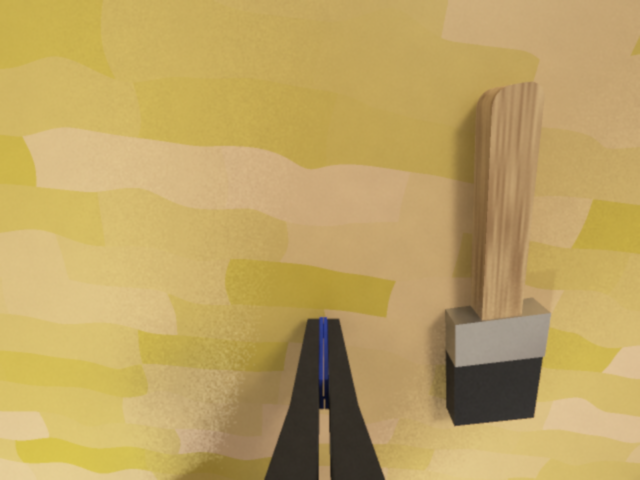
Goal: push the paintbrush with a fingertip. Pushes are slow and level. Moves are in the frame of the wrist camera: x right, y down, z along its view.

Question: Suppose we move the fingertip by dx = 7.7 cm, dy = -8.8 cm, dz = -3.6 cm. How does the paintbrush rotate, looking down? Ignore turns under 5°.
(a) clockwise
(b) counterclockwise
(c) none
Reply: a

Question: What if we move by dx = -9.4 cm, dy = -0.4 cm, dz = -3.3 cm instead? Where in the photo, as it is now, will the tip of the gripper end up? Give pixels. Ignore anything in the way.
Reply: (91, 345)

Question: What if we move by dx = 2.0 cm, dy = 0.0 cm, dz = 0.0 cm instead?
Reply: (362, 330)
